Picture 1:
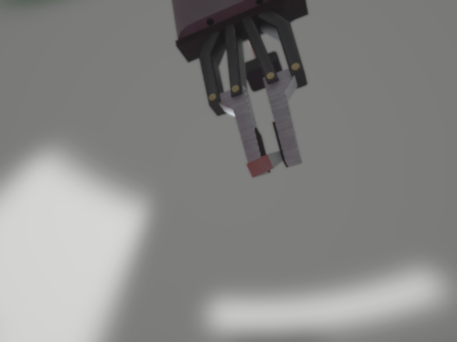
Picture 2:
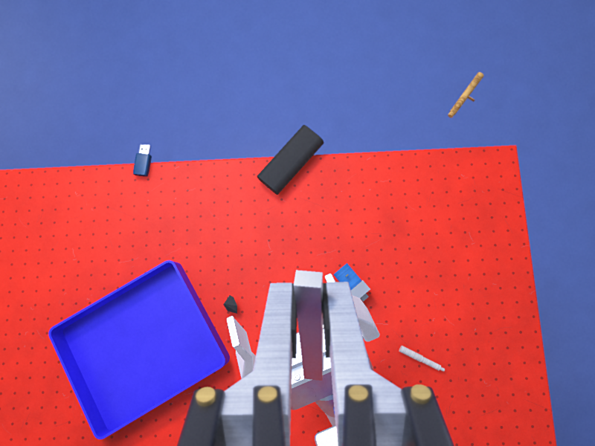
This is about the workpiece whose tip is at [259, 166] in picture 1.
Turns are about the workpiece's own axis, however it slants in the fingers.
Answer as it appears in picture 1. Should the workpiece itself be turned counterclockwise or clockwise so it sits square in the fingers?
clockwise
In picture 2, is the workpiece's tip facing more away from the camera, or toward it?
away
